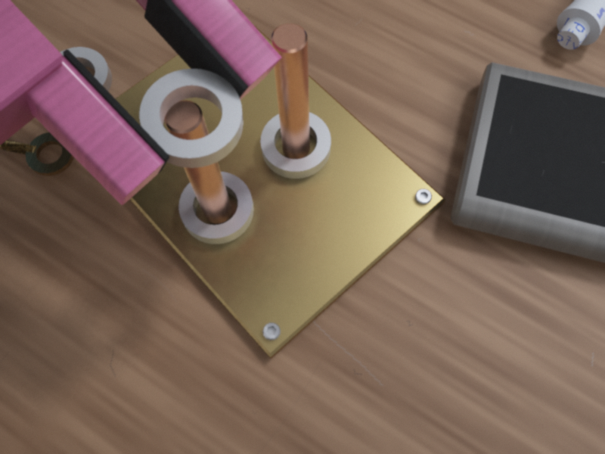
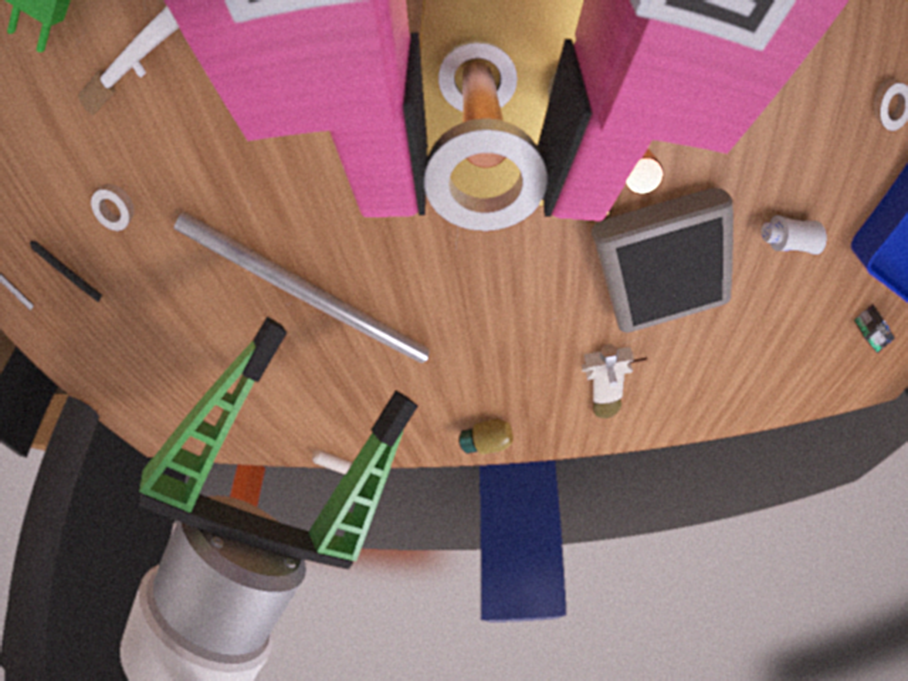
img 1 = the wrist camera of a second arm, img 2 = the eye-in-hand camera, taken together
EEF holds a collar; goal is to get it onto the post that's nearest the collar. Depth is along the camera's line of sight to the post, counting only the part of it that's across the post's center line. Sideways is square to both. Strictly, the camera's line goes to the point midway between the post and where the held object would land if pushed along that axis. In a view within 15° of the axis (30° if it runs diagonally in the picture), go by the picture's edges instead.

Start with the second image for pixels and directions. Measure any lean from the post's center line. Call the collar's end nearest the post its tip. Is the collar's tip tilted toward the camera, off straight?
Yes.
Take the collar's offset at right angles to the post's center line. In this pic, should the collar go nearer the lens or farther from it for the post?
Nearer
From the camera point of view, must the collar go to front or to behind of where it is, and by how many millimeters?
To front, 4.3 mm
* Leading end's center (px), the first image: [193, 123]
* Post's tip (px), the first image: [182, 115]
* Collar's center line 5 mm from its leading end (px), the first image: [191, 113]
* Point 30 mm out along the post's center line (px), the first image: [153, 35]
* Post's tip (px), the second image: [486, 148]
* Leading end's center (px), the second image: [484, 169]
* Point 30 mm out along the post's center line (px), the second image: [495, 234]
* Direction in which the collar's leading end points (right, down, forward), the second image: [0.00, -0.82, 0.57]
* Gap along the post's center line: 1.0 mm
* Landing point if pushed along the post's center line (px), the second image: [484, 167]
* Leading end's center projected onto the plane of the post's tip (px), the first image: [194, 126]
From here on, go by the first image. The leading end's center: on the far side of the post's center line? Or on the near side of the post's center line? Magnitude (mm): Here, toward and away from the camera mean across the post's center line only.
Near side, 4.0 mm
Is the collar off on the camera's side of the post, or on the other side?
the camera's side
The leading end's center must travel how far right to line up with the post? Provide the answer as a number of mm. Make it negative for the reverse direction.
-1.8
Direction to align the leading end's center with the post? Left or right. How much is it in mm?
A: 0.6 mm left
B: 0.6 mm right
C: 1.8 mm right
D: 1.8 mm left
D
